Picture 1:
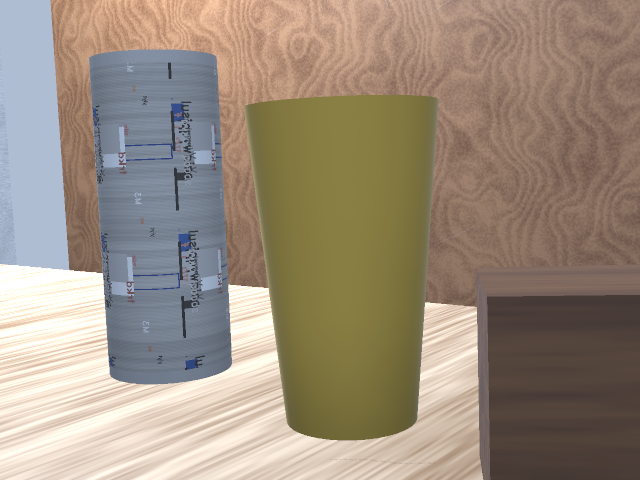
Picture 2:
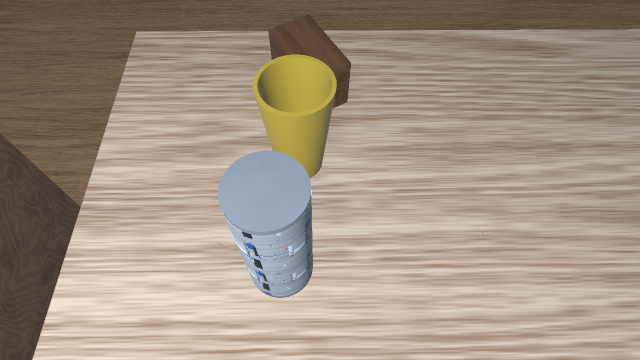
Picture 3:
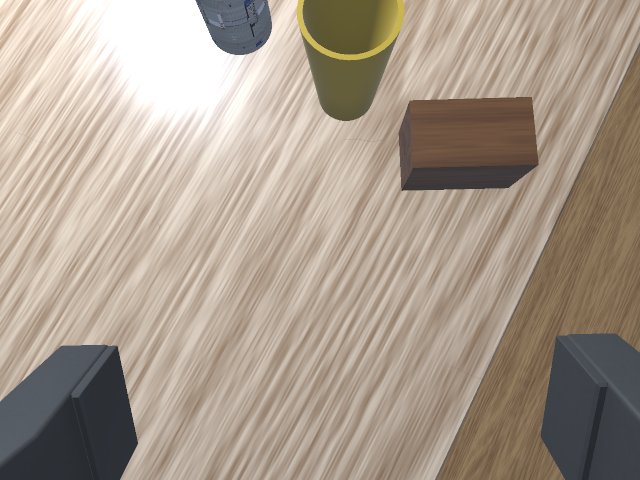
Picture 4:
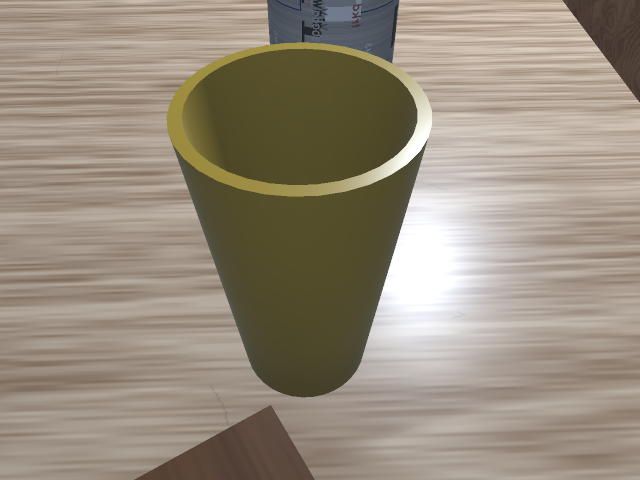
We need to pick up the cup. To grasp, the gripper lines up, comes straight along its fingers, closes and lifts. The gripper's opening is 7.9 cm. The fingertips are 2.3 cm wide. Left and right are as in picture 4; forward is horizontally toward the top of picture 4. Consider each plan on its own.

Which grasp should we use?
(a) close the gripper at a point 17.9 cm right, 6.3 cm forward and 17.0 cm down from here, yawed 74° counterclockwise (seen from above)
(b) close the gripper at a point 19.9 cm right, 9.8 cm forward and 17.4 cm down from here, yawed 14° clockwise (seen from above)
(b)

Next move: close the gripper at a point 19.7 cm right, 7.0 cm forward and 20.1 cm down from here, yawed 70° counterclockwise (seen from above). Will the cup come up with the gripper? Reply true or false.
false

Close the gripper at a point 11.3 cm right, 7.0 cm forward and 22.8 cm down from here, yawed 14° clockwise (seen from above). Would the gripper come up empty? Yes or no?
Yes

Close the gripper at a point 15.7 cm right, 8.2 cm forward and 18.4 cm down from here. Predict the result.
It's held firmly, and lifts cleanly.

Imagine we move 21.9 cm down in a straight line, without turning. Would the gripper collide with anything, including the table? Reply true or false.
false

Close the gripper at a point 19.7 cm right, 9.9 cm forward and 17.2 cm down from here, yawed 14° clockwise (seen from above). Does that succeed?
Yes

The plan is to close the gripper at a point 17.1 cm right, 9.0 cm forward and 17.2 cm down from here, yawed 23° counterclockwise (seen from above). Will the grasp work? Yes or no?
Yes

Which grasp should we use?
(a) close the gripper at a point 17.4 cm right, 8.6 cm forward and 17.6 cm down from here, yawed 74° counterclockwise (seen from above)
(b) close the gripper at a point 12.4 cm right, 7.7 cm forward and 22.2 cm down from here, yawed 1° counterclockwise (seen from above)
(a)

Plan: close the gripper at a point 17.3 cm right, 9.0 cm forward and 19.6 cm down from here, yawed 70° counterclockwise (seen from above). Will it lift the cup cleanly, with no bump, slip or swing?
Yes.
